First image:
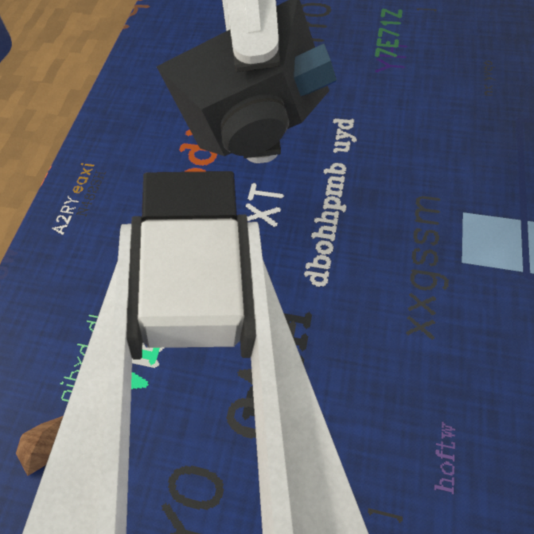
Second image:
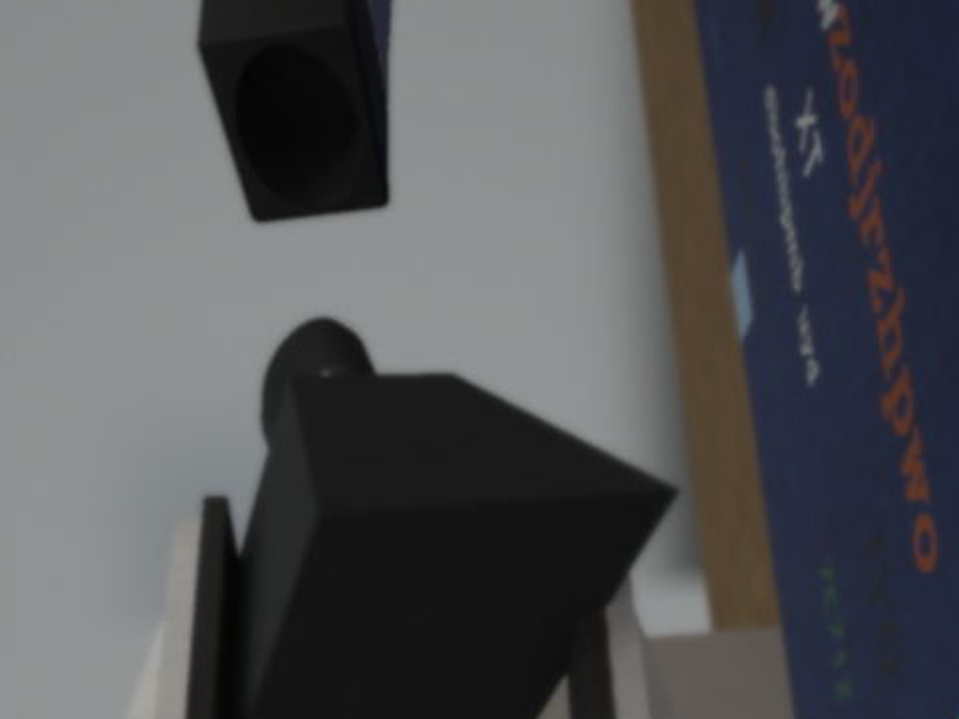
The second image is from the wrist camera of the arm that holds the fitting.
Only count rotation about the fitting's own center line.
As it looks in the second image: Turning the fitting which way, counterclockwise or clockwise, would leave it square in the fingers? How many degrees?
17° counterclockwise
